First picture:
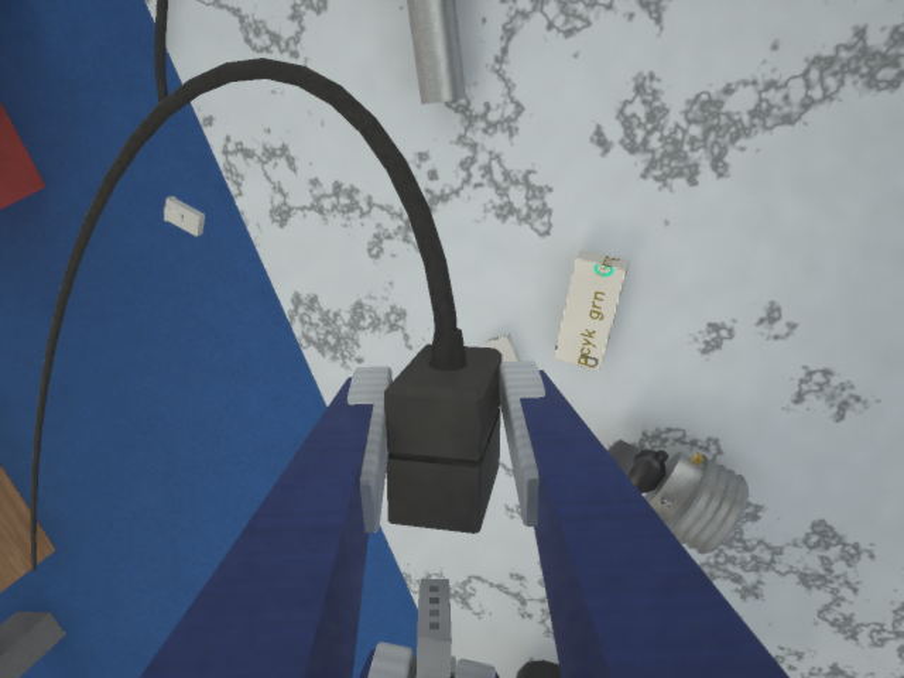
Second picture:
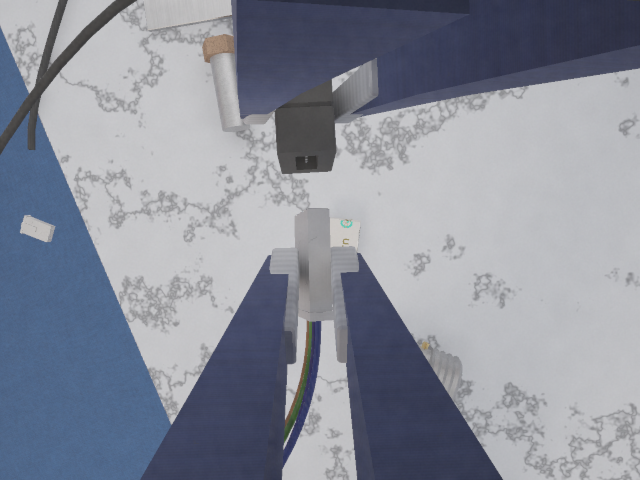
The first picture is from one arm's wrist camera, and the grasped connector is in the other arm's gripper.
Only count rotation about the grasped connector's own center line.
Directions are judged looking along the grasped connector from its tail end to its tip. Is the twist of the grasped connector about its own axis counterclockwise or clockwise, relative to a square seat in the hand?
clockwise
